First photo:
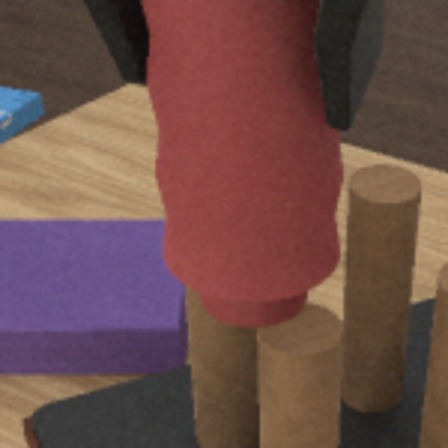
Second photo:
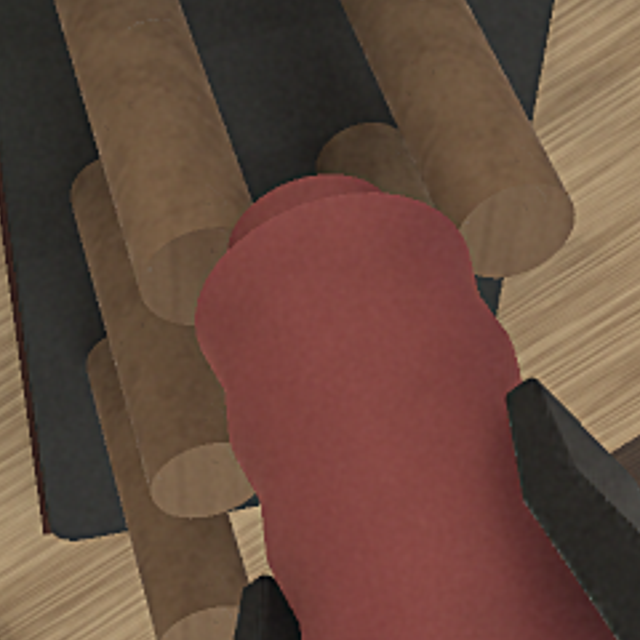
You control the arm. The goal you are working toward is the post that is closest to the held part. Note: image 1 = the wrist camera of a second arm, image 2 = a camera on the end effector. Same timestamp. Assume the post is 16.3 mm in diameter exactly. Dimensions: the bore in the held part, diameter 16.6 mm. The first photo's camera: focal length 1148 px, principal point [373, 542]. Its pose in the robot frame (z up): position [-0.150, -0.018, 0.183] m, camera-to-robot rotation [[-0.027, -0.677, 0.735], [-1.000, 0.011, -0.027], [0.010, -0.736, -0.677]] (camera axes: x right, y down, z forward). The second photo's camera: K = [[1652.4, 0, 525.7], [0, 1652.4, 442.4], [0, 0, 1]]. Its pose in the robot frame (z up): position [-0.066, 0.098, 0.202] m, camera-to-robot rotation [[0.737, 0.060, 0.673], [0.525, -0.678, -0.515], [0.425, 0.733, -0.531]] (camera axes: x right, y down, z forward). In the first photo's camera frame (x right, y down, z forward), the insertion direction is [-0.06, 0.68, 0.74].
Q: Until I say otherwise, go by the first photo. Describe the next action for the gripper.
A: Shift the held part 8.9 mm right and 9.9 mm to the near side. Then push it straight on.
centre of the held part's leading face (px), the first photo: [253, 295]
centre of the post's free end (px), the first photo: [300, 327]
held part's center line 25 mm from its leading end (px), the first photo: [250, 179]
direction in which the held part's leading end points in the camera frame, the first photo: [-0.06, 0.68, 0.74]
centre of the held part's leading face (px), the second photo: [312, 239]
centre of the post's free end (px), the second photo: [207, 277]
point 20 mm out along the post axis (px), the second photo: [248, 400]
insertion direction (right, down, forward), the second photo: [-0.34, -0.75, 0.56]
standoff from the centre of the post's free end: 0.2 mm
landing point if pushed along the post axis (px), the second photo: [312, 238]
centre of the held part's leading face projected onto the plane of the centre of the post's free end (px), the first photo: [253, 296]
